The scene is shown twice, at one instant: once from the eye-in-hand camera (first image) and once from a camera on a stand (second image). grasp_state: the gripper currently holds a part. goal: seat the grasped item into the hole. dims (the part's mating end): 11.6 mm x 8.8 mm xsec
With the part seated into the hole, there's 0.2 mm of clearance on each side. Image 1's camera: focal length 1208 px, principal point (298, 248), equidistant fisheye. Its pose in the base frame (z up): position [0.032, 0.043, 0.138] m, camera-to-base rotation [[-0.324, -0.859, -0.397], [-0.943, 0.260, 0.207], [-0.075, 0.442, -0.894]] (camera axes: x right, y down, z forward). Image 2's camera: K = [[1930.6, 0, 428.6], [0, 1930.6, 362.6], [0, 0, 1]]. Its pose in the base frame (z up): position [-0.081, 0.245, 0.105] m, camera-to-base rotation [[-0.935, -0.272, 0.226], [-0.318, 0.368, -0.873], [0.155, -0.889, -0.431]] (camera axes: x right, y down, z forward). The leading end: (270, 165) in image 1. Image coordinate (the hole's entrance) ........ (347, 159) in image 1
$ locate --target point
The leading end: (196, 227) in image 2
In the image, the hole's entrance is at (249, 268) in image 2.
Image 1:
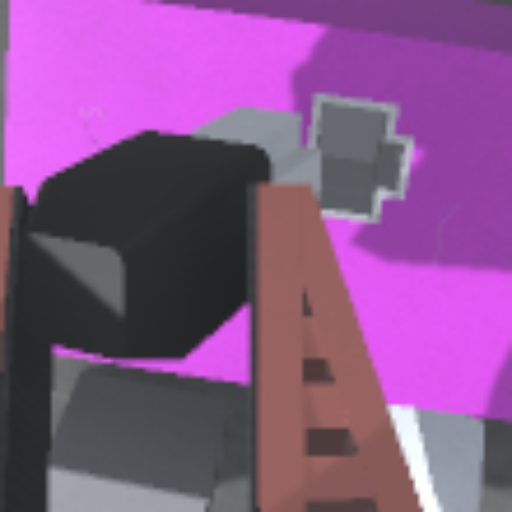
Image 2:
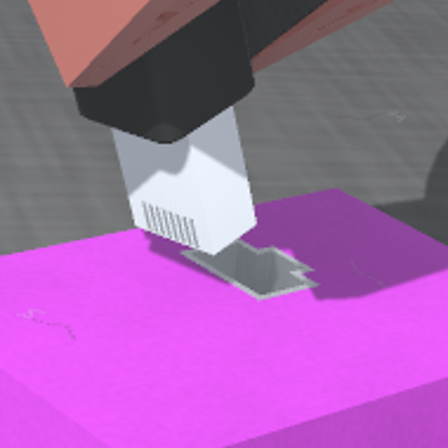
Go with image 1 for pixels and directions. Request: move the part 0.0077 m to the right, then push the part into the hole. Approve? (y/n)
No. Swing the part's back end 19° to the right and 3° away from the viewer, pivoting on its leading end. Turn it 7° clockwise, as seen from its back end. Then make that move, and guide it straight in.
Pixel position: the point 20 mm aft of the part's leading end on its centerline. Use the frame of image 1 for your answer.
(177, 226)
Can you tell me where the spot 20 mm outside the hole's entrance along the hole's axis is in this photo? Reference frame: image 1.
(339, 243)
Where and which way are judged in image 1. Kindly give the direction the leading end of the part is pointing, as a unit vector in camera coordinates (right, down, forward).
[0.38, -0.32, 0.87]
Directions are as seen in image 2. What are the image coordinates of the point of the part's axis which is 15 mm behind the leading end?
(168, 103)
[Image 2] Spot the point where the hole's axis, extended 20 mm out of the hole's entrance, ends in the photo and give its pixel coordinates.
(270, 95)
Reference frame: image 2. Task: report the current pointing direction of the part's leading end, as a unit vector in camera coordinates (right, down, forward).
[0.12, 0.80, 0.60]
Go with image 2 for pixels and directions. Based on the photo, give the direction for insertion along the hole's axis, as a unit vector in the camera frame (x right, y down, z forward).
[-0.15, 0.89, 0.43]
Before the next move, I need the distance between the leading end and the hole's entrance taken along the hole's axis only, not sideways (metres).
0.0061
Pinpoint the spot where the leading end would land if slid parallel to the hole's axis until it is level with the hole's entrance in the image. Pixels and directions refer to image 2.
(190, 279)
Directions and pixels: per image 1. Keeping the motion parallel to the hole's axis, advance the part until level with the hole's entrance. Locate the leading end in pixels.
(276, 143)
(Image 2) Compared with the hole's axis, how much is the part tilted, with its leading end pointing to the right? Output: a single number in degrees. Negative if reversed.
+16
